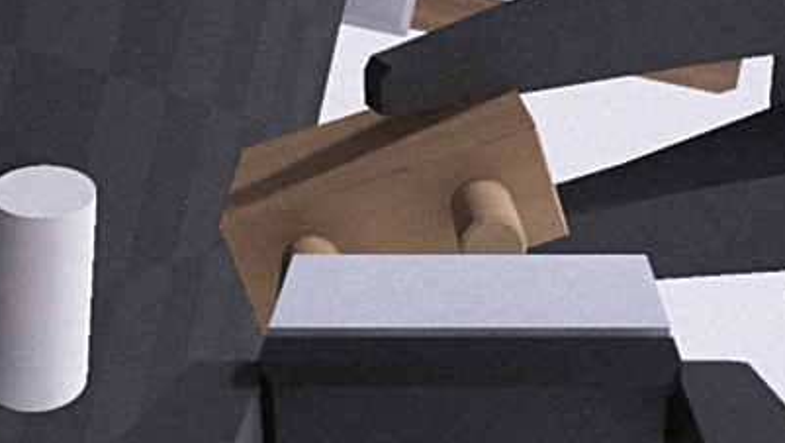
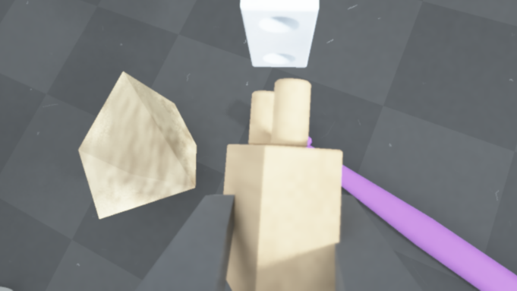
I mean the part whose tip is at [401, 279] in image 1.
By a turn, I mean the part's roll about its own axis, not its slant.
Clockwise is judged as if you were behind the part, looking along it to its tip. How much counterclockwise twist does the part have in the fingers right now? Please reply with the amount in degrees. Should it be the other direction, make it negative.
-17
